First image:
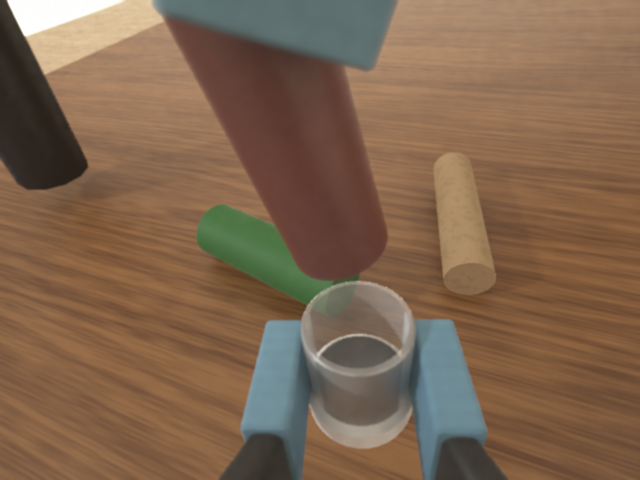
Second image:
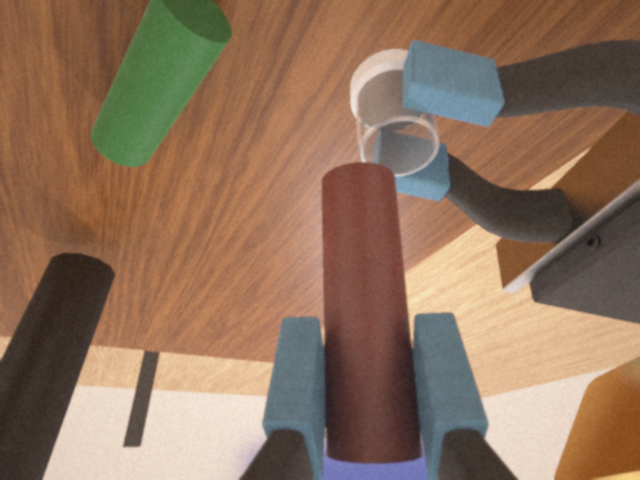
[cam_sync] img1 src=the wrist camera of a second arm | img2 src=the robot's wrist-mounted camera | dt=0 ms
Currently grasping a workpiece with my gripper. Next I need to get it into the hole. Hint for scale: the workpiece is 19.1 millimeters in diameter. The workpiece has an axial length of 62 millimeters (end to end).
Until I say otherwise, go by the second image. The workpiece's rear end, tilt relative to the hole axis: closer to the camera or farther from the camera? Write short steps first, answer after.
If it were straight, the workpiece would be seen about 48° from end-on
It's seen about 61° from end-on
Its rear end leans 61 - 48 = 13° farther from the camera, so its tip points closer to the camera
Answer: Farther

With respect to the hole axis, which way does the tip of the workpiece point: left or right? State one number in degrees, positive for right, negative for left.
1

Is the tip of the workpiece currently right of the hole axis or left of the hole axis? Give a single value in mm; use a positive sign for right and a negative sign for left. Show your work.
Tip at (357, 182), hole at (398, 150)
Gap along the axis ≈ 10.8 mm
Pushed straight in, it lands at (356, 152)
Its miss has a component of 42.4 px left
Scale that way ≈ 3.7 px/mm
Offset = 42.4 / 3.7 = 11.5 mm
Answer: -11.5
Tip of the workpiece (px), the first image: (339, 242)
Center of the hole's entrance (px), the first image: (357, 322)
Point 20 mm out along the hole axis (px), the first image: (353, 245)
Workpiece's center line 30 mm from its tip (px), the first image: (283, 100)
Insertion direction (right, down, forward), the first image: [0.08, 0.76, 0.65]
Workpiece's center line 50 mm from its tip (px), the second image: (370, 390)
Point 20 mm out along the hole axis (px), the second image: (407, 207)
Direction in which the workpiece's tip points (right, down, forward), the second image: [-0.02, -0.93, 0.36]
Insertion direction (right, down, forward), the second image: [0.01, -0.83, 0.56]
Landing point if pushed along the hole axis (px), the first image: (342, 279)
